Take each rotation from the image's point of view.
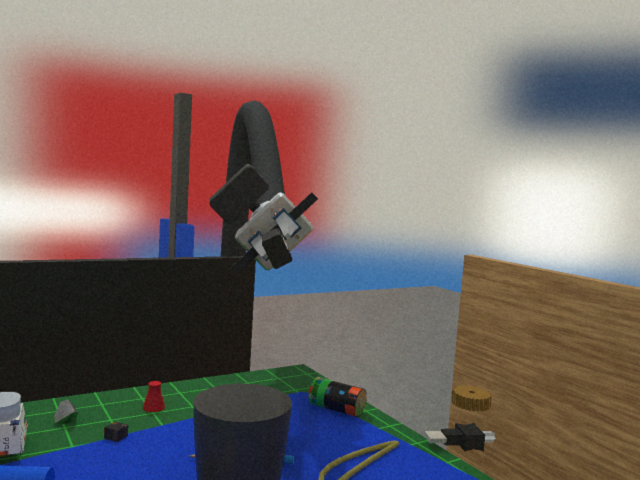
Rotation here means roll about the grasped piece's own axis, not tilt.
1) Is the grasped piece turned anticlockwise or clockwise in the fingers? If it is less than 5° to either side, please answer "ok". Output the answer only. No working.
Clockwise
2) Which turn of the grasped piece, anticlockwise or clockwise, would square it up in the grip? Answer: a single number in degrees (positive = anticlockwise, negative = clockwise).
+17
